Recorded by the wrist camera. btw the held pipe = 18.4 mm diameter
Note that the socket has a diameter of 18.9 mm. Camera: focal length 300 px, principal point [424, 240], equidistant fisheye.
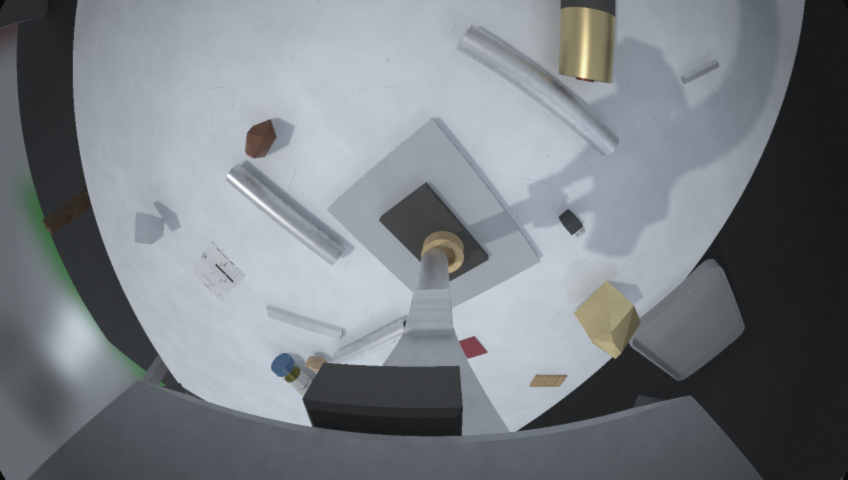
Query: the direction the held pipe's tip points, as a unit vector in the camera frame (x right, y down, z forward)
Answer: [0.05, -0.22, 0.97]
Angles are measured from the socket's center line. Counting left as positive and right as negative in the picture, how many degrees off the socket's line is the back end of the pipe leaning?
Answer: -2°
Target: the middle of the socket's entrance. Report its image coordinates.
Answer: [442, 257]
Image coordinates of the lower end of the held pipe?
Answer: [434, 261]
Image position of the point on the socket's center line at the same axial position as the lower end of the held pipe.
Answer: [441, 261]
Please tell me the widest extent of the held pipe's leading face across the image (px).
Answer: 26
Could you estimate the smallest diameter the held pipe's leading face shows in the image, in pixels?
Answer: 25
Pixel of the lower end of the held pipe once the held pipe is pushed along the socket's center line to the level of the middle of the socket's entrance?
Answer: [435, 256]
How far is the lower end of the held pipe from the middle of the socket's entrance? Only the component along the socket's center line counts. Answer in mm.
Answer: 5 mm
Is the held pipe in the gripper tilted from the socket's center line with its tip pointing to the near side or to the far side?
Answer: far side
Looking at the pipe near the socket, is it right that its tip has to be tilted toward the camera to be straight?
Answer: Yes
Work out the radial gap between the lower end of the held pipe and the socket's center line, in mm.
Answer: 5
